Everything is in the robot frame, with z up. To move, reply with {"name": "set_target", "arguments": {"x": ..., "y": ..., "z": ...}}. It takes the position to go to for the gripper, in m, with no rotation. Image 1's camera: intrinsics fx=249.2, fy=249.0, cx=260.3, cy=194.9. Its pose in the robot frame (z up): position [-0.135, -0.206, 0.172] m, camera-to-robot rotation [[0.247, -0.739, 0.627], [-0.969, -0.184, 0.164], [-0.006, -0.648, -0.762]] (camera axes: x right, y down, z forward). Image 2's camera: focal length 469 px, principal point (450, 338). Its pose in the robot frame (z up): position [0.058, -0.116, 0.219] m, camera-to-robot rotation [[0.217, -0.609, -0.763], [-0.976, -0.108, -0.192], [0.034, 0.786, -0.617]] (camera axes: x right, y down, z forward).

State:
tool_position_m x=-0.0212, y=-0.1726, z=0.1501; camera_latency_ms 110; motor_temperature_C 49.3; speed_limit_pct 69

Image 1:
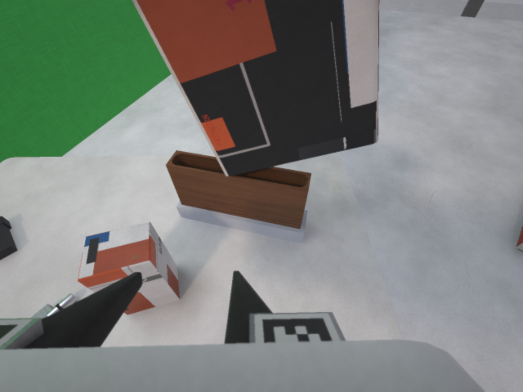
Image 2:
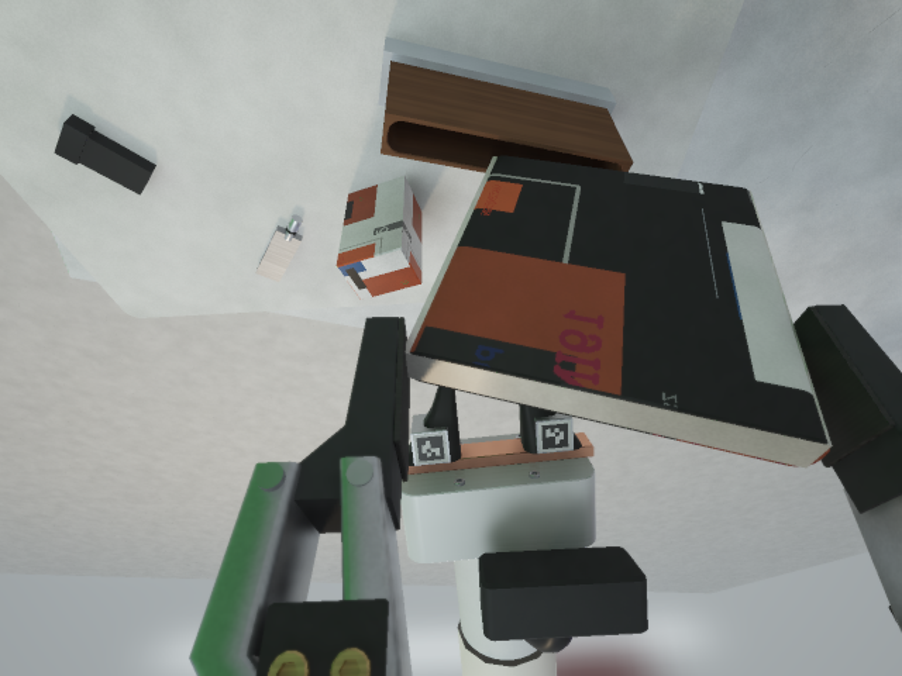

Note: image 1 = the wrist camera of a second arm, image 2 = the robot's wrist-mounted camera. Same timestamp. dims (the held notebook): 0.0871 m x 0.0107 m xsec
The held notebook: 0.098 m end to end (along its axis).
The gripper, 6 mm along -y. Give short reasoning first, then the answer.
Now at x=-0.0212, y=-0.1726, z=0.1501
Move by x=0.0000, y=-0.0060, z=0.0000
x: -0.0212 + 0.0000 = -0.0212
y: -0.1726 - 0.0060 = -0.1786
z: 0.1501 + 0.0000 = 0.1501
So: {"name": "set_target", "arguments": {"x": -0.0212, "y": -0.1786, "z": 0.1501}}

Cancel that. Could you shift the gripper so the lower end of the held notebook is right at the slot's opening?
{"name": "set_target", "arguments": {"x": -0.0263, "y": -0.1372, "z": 0.1365}}
